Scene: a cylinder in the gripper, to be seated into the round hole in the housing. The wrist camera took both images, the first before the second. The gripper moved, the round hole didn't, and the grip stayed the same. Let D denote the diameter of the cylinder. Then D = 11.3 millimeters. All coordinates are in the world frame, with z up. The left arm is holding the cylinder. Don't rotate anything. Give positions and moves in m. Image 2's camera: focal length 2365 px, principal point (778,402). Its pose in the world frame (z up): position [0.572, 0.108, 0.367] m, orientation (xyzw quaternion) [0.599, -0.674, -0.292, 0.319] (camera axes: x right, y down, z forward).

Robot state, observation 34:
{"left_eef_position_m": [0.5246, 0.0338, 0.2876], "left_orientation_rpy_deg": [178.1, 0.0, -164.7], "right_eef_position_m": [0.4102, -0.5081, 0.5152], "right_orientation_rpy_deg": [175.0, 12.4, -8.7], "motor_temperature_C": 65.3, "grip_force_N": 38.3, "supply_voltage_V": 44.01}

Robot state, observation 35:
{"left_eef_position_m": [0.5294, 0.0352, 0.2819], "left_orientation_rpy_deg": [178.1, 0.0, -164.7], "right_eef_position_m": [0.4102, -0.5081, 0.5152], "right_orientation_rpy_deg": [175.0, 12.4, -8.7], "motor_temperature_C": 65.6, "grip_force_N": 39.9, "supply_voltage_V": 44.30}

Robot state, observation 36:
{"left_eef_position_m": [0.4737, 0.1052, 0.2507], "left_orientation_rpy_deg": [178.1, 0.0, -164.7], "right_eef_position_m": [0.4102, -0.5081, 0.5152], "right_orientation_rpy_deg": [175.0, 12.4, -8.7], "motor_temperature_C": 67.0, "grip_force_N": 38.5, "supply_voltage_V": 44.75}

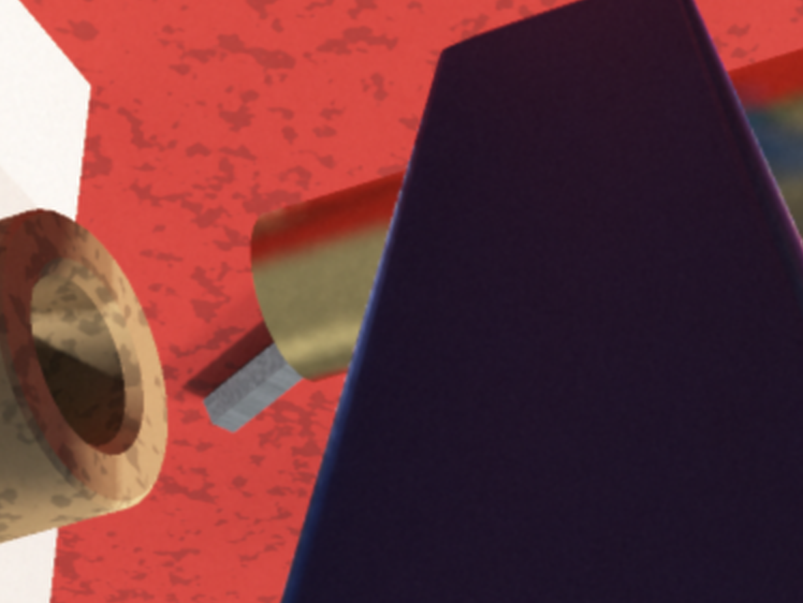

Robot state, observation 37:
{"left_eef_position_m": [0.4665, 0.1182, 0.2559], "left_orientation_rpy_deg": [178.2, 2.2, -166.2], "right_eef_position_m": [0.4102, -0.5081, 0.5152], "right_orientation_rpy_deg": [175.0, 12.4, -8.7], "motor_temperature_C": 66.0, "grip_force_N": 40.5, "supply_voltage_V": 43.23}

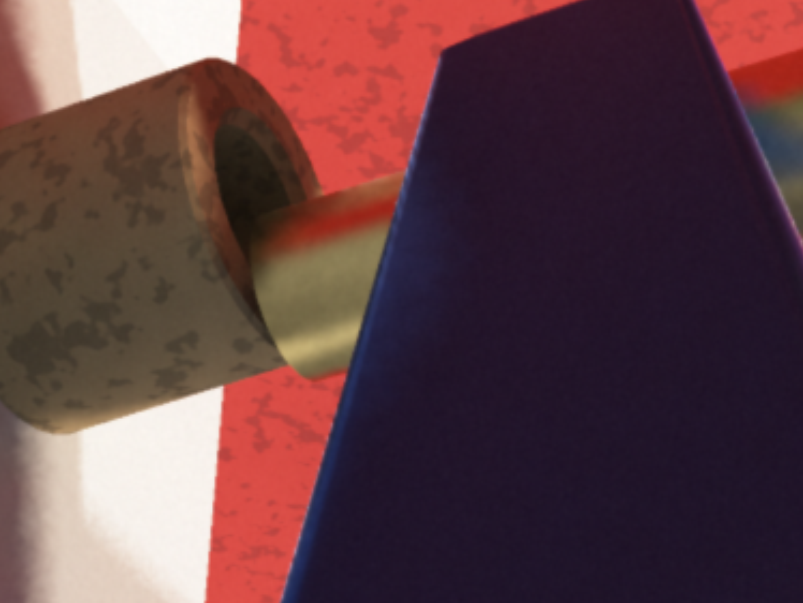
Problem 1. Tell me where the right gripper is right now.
[0.4102, -0.5081, 0.5152]
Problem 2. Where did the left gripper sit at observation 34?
[0.5246, 0.0338, 0.2876]
